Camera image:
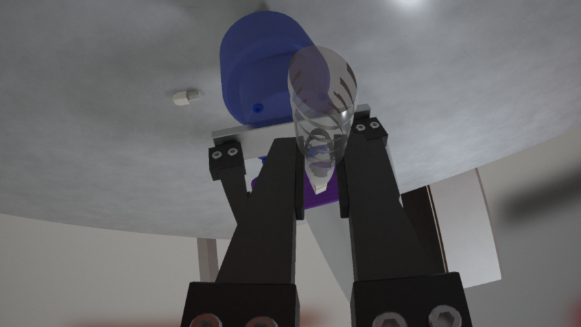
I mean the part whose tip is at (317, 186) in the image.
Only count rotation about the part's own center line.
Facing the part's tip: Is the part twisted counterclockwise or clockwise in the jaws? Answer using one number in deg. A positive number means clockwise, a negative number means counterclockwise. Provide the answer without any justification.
23
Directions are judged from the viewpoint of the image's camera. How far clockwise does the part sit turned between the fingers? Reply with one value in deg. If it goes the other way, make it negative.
-23
